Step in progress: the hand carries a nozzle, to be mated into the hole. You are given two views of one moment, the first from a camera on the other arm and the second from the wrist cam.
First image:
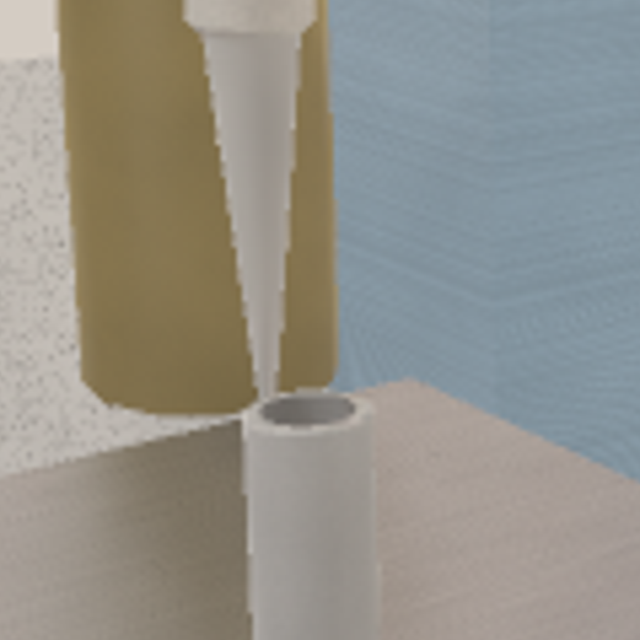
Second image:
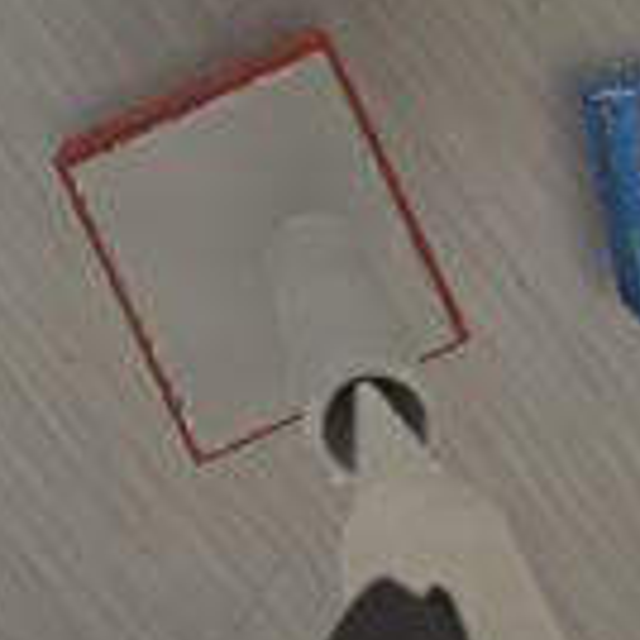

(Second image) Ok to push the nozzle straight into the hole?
No. Move the nozzle 4.4 mm farther from the camera. Then push it straight in.
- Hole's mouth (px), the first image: x=308, y=410
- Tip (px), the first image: x=267, y=394
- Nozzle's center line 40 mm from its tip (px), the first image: x=252, y=38
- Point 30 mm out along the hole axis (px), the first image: x=298, y=149
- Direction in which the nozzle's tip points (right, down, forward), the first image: [-0.04, 0.96, 0.28]
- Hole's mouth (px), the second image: x=375, y=427
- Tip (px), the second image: x=365, y=392
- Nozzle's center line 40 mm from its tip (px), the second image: x=422, y=548
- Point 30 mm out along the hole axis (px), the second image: x=415, y=542
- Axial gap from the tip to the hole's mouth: 2.3 mm
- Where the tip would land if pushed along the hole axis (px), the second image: x=363, y=385
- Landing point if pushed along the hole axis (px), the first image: x=268, y=414
